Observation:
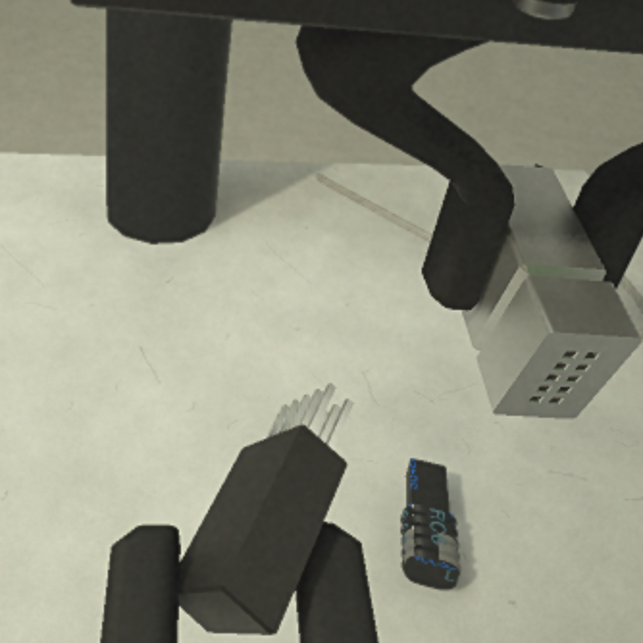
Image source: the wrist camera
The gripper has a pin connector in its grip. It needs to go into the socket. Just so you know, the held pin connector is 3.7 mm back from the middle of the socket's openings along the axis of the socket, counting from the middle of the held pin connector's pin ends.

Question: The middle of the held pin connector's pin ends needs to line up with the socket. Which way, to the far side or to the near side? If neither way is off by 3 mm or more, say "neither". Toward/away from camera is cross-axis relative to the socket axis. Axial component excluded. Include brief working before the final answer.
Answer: Tip at (316, 404), socket at (562, 378)
Gap along the axis ≈ 3.7 mm
Pushed straight in, it lands at (313, 374)
Its miss has a component of 43.4 px to the near side
Scale that way ≈ 4.35 px/mm
Offset = 43.4 / 4.35 = 10.0 mm
So: Far side

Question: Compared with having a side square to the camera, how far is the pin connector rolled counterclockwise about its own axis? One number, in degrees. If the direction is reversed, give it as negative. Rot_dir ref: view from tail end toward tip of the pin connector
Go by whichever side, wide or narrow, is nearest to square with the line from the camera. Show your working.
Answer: Across its tip, its midline runs from (305, 394) to (327, 413)
Square to the camera, that would run from (303, 396) to (329, 412)
So it's rolled about 21° clockwise
So: -21

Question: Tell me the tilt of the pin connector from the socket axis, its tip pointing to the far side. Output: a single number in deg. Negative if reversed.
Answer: 11

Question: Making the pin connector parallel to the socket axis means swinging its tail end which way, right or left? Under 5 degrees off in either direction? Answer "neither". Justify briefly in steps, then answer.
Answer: Tip at (316, 404)
20 mm back along its center line: (233, 575)
If it were straight, that would be at (339, 610)
The difference has a component of 94.9 px left
At about 10.25 px/mm, that's 94.9 / 10.25 = 9.3 mm
Its tail end leans asin(9.3 / 20) = 28° that way, so its tip points right
So: Right

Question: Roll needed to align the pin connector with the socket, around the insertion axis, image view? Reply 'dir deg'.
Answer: ccw 23

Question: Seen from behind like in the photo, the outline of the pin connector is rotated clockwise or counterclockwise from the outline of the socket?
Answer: clockwise

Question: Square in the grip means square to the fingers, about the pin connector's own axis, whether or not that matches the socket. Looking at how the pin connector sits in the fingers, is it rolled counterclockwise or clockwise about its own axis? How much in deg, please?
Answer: 31 degrees clockwise
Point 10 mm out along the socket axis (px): (598, 465)
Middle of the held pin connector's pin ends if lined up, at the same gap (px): (575, 409)
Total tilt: 30 degrees
